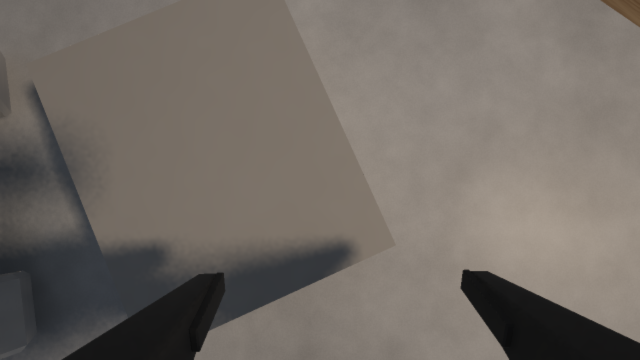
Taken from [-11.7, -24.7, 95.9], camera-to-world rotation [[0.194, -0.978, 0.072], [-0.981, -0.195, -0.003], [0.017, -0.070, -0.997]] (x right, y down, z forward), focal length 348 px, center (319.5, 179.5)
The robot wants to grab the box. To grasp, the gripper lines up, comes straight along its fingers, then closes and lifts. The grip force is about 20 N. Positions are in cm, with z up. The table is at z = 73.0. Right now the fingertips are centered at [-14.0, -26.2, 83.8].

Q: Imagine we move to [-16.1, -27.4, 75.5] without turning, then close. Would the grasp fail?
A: Yes.

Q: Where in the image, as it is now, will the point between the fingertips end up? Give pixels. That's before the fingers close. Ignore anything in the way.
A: [345, 288]

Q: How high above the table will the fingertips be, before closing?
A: 2.5 cm

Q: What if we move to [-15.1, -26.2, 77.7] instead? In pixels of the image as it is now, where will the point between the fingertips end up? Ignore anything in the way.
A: [329, 274]

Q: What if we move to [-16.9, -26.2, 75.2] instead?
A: [321, 297]
